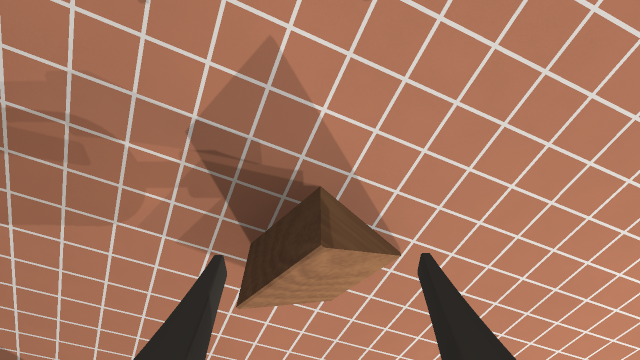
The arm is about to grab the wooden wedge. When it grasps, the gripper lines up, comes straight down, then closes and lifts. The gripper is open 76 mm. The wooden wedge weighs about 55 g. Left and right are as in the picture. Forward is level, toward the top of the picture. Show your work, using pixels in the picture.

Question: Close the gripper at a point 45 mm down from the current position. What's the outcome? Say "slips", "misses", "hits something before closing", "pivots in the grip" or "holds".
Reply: Open fingertips: (245, 196) and (397, 195)
Their height above the table: 8 mm
Way in: clear.
The fingers overlap it by 35 mm from their tips.
They meet a corner or a slope.
That's too steep for friction to hold.
Answer: slips
